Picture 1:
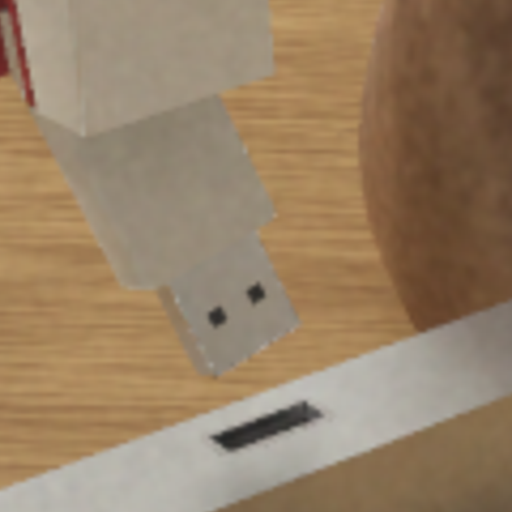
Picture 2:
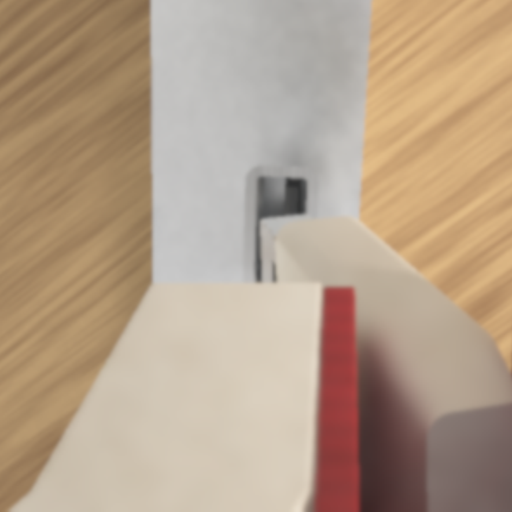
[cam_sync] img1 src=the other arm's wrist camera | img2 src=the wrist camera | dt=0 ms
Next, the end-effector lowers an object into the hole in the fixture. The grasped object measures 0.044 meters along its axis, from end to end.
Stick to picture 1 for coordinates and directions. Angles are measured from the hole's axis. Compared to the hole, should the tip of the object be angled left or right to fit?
Left.
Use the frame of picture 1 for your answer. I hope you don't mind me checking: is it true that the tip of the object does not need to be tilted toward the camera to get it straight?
Yes
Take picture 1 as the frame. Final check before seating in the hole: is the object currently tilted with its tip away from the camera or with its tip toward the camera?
It is tilted with its tip 10° toward the camera.
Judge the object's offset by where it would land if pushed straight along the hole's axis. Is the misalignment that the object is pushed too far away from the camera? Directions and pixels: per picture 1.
Yes
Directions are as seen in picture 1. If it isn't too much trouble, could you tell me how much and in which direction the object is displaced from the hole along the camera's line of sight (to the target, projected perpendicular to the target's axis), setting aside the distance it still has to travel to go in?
1.0 mm away from the camera
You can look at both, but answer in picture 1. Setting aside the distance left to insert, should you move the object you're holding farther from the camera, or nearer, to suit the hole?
Nearer
